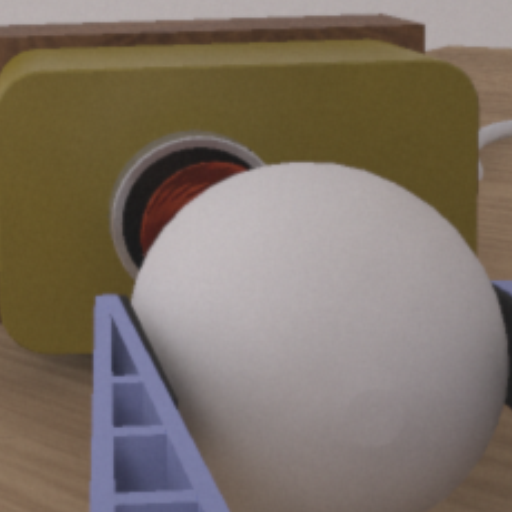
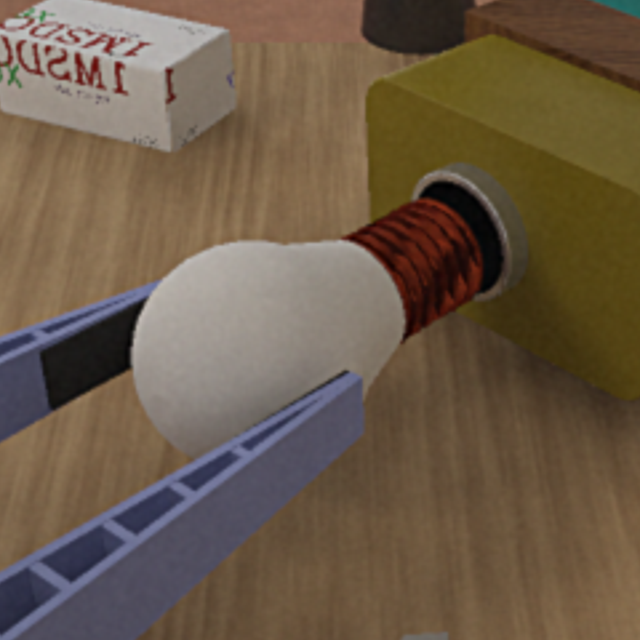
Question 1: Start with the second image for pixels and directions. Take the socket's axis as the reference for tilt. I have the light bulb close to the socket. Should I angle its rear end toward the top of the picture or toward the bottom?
Top
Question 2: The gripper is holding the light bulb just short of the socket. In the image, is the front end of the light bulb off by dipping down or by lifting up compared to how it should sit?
up
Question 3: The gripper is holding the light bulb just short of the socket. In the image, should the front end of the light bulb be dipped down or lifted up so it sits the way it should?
down
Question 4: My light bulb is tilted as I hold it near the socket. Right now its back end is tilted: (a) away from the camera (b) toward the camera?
b
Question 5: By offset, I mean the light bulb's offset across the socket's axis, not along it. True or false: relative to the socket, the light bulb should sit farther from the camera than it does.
True
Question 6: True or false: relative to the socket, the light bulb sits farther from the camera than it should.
False
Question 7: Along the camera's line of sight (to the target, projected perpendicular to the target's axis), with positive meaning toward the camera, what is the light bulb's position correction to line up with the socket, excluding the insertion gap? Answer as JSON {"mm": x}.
{"mm": -1}
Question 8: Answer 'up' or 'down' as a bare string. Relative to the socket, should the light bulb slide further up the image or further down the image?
up
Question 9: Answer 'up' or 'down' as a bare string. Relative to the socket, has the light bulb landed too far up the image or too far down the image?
down
